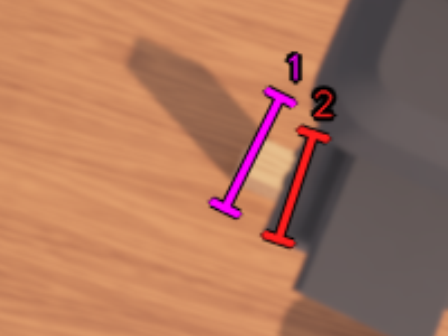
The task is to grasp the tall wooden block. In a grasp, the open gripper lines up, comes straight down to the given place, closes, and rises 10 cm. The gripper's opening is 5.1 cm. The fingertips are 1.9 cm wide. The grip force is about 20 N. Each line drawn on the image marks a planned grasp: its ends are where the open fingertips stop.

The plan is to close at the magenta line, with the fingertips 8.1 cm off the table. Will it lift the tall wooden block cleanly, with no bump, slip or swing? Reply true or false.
false
